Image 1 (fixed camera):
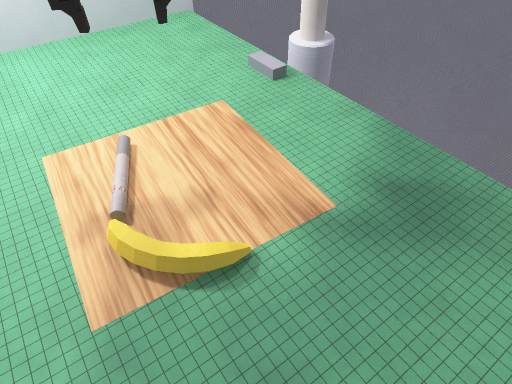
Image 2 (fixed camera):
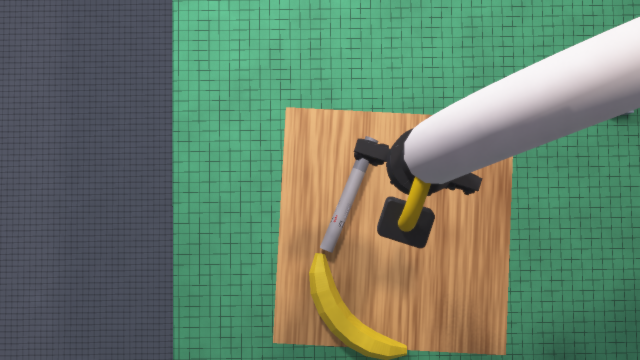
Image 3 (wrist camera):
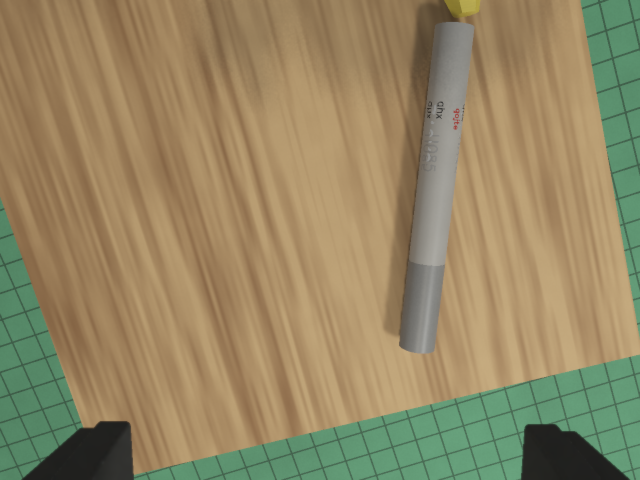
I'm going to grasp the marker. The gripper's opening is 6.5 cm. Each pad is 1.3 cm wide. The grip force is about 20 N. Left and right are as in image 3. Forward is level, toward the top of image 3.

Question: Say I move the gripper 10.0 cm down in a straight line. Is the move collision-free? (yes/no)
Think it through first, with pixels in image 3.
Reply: Path of the gripper's tip: (326, 464) to (326, 300)
Height above the table: 16.3 cm to 6.4 cm
Nothing is in the way.
Answer: yes
